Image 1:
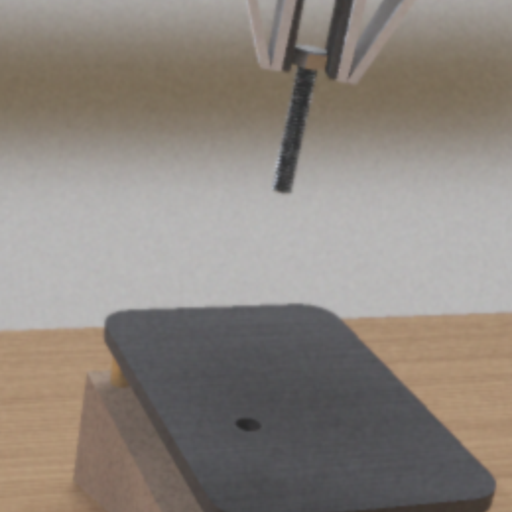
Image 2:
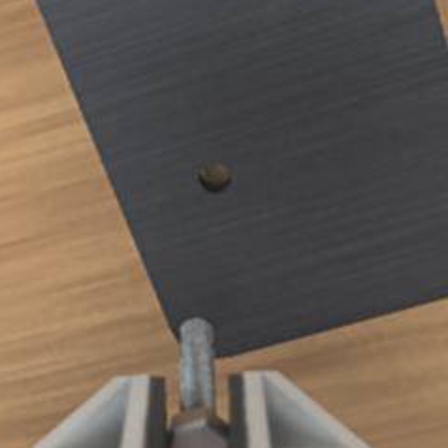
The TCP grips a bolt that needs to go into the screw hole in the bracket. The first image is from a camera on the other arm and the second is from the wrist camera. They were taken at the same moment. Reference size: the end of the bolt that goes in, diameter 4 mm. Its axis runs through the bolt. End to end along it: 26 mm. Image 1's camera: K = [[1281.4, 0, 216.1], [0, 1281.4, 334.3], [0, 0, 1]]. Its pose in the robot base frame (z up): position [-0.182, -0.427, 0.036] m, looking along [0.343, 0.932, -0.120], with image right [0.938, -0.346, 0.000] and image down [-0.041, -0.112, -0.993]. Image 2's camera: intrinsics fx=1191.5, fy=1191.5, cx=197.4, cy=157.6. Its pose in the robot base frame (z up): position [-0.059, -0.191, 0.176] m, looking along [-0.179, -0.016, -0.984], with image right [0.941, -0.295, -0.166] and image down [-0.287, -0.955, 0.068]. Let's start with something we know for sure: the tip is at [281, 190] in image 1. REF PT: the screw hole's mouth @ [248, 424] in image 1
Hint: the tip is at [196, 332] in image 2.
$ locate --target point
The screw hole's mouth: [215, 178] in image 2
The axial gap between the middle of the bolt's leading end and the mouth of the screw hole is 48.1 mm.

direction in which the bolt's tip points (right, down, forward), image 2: [-0.01, -0.33, 0.94]
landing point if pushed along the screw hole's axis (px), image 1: [248, 424]
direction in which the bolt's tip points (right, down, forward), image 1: [-0.18, 0.91, 0.37]
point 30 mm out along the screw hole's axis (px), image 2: [204, 264]
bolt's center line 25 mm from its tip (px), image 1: [310, 52]
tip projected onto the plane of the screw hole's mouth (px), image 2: [215, 178]
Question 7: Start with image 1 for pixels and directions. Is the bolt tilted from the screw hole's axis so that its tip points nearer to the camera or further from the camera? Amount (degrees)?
nearer, 3.0 degrees
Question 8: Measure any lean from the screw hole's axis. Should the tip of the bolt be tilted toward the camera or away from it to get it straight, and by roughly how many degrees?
Away from the camera, 3.0°
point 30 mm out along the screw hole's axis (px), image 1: [268, 283]
